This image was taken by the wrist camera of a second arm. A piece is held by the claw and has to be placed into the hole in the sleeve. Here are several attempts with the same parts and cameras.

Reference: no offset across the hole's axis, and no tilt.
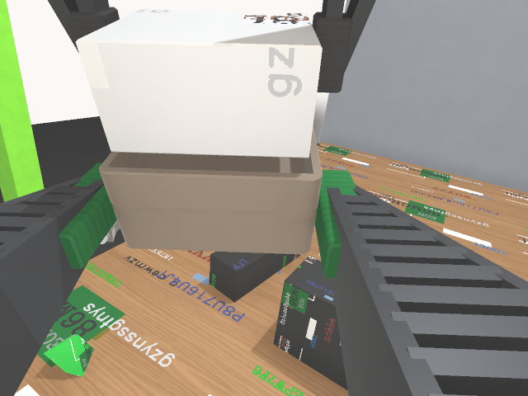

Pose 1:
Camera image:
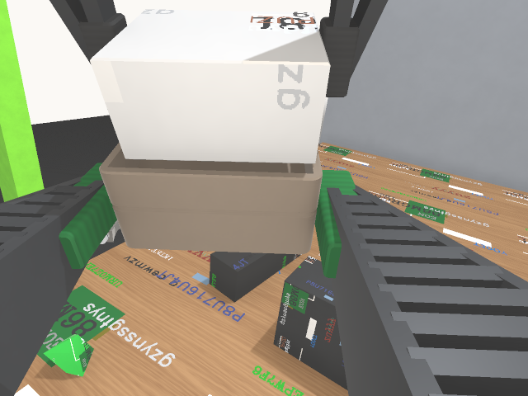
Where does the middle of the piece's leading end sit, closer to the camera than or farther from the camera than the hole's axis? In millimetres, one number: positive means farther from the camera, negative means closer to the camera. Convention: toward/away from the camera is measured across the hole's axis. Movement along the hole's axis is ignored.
1

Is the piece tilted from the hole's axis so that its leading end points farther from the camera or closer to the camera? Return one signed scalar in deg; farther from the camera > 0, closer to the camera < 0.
5
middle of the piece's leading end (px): [228, 123]
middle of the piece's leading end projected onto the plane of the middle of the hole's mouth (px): [228, 129]

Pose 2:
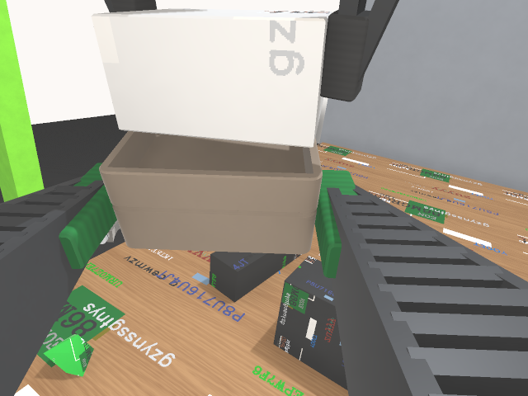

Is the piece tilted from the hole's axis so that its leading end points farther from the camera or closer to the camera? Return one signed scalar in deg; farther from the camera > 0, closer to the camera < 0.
-6
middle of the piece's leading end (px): [233, 115]
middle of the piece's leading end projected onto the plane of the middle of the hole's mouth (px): [234, 132]

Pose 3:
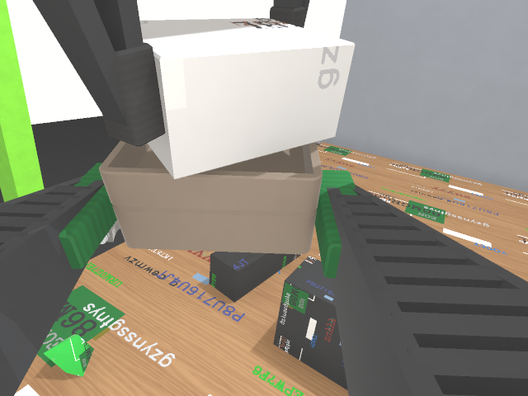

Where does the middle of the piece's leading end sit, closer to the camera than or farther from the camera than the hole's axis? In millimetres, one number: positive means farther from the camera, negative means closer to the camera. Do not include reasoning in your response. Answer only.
0

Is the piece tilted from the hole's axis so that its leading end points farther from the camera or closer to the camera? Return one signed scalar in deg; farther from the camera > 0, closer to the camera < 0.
-2
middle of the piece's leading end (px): [230, 127]
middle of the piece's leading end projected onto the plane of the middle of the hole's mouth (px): [230, 132]
